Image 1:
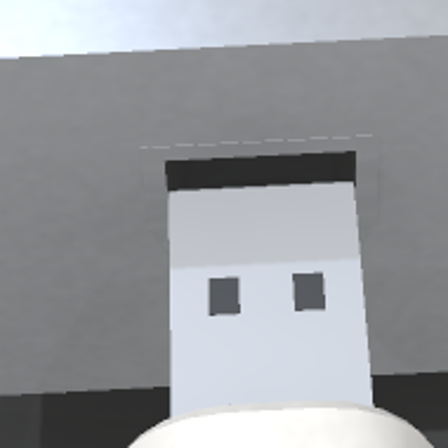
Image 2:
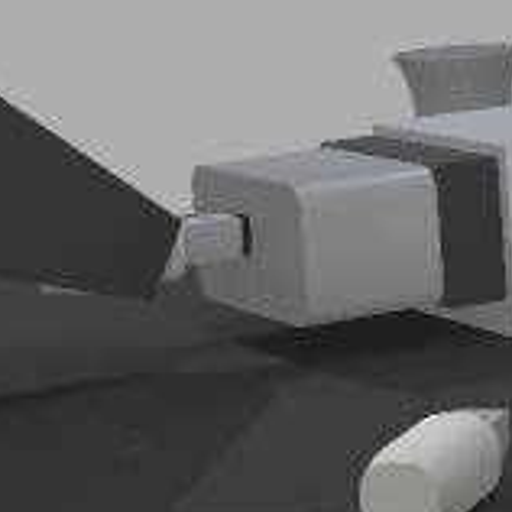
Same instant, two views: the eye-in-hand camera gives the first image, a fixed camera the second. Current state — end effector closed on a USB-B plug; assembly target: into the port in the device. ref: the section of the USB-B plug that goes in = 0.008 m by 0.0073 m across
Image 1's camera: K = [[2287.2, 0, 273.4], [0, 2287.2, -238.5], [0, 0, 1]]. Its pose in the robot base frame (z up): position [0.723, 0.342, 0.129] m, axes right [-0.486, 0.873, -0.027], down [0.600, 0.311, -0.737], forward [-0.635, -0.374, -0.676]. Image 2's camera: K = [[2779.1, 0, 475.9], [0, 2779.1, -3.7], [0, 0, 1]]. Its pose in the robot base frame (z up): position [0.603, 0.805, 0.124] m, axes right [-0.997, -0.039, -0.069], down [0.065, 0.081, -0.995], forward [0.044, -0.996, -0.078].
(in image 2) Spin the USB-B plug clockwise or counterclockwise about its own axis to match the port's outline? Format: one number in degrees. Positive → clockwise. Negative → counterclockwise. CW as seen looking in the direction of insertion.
0

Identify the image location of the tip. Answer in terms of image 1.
(263, 232)

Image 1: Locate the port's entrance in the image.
(262, 208)

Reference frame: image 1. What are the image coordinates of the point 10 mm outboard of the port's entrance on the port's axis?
(272, 404)

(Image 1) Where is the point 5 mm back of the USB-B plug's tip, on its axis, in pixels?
(268, 329)

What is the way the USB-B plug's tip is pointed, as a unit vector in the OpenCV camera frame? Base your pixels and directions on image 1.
[-0.04, -0.67, 0.74]

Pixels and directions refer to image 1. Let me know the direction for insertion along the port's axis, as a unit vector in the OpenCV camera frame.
[-0.04, -0.67, 0.74]

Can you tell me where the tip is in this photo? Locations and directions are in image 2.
(234, 234)

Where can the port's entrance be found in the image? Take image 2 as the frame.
(241, 234)

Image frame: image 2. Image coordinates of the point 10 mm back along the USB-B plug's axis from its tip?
(183, 242)

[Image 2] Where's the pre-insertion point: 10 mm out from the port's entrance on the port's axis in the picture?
(190, 242)

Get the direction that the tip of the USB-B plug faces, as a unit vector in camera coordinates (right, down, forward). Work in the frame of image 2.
[0.87, -0.10, 0.49]

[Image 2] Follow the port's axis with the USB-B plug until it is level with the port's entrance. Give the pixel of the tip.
(241, 233)

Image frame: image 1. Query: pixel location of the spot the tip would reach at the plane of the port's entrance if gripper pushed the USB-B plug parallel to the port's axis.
(262, 205)
